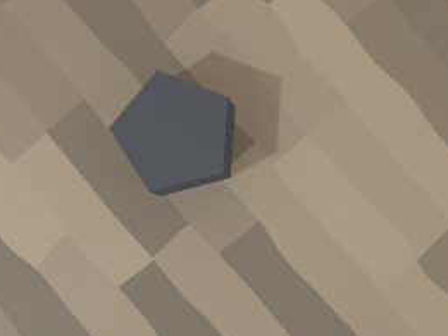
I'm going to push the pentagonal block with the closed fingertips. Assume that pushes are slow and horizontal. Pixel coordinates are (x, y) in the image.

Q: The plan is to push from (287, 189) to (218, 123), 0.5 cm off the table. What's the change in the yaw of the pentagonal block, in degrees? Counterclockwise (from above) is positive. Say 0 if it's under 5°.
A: 26
